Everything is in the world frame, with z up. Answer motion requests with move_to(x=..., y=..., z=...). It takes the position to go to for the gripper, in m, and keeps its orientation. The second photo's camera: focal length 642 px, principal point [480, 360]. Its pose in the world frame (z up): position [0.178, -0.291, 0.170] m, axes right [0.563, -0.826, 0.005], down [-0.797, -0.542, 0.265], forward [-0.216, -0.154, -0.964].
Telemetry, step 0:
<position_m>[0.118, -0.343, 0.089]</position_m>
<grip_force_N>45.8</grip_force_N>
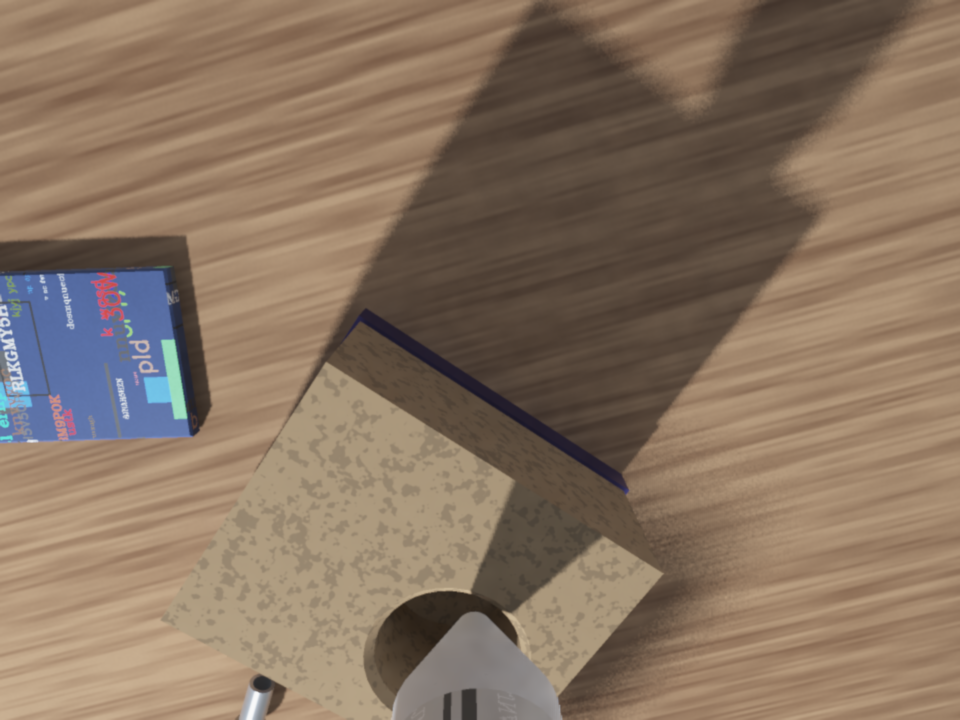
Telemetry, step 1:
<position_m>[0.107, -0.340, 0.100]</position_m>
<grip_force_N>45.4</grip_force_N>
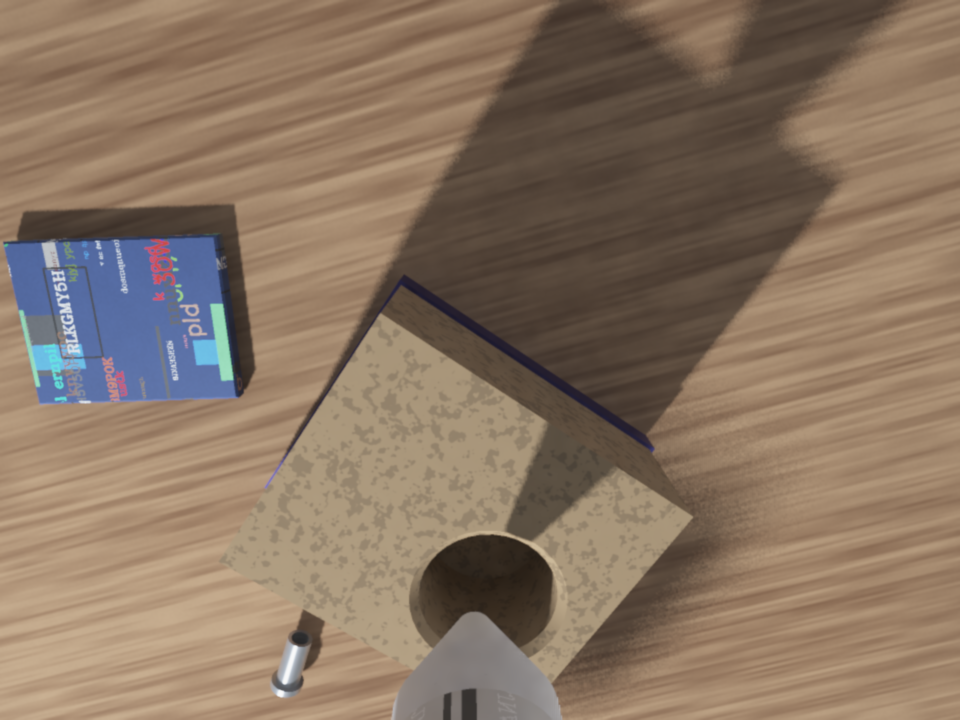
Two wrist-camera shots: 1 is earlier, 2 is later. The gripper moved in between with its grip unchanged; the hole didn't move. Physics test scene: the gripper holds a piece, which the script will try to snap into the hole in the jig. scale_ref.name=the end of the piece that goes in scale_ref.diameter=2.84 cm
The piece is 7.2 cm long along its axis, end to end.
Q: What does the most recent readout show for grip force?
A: 45.4 N
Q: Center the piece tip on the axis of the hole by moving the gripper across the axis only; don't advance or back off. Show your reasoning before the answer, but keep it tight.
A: Now at [0.107, -0.340, 0.100]
Move by [0.000, -0.003, 0.000]
x: 0.107 + 0.000 = 0.107
y: -0.340 - 0.003 = -0.343
z: 0.100 + 0.000 = 0.100
=> move_to(x=0.107, y=-0.343, z=0.100)
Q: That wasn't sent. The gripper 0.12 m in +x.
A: move_to(x=0.227, y=-0.340, z=0.100)
